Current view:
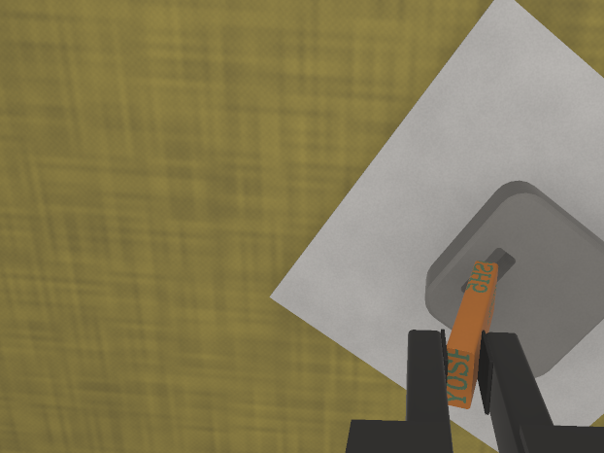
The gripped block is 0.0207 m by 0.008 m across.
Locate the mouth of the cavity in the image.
(487, 275)
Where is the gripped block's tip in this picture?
(484, 287)
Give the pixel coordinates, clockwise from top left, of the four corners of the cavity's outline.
(498, 246), (517, 260), (477, 303), (459, 289)
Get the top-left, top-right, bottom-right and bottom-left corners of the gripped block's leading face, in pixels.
(475, 260), (498, 263), (493, 313), (471, 309)
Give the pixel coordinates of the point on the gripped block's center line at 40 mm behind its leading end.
(461, 366)
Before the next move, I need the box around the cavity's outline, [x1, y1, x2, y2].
[459, 246, 517, 303]
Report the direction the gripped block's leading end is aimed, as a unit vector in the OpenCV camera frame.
[0.27, -0.45, 0.85]
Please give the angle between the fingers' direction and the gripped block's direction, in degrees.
20 degrees
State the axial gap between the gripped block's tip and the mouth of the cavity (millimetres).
5.8 mm
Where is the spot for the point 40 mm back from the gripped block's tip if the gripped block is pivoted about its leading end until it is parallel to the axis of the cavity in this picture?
(495, 352)
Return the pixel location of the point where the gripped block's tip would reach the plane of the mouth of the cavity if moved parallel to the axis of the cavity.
(483, 280)
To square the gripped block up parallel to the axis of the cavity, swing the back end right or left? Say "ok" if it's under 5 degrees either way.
right
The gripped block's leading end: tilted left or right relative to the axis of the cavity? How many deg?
right, 14 degrees
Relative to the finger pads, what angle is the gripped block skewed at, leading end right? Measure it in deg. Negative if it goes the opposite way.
16
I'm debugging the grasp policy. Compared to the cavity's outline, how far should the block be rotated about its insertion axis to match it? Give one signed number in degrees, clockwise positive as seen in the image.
36°
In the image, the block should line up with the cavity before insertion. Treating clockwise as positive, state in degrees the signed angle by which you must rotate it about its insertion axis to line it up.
+36°
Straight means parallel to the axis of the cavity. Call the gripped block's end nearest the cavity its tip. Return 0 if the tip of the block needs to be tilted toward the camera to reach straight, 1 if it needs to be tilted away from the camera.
1
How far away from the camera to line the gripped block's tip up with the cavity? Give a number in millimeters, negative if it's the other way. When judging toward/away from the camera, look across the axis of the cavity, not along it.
-1.6
